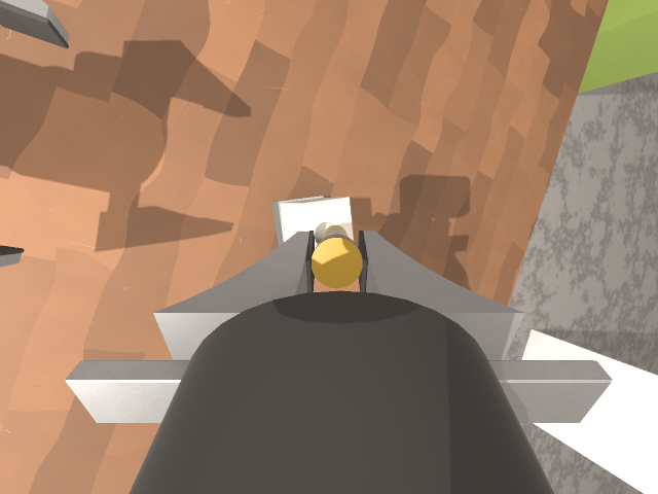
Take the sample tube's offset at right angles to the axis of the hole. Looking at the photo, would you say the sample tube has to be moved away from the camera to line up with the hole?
Yes

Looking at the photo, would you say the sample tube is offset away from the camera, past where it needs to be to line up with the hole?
No

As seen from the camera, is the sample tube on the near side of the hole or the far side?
near

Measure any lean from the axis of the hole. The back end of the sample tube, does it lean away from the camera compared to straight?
No

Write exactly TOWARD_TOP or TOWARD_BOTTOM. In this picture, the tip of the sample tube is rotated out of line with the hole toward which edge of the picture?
TOWARD_TOP

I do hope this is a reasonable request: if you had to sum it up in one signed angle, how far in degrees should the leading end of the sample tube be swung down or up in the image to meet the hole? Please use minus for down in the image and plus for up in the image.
-6°

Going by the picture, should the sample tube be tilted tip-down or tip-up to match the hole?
tip-down
